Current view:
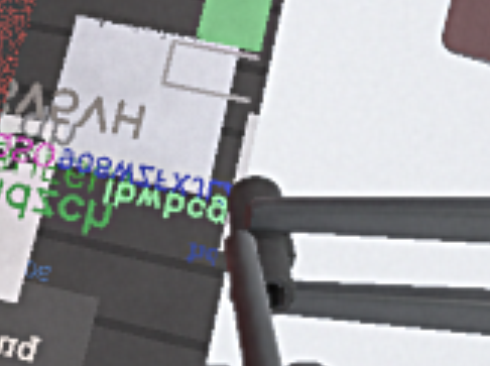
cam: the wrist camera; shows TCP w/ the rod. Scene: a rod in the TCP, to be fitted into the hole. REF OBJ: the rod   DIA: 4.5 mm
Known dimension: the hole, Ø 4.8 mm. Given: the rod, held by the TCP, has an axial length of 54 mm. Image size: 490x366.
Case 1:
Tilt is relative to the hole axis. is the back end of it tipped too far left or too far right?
right

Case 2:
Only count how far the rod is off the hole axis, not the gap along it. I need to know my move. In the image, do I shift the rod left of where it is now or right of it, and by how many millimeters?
Right of it, 4 mm

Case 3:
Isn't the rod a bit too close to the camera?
Yes
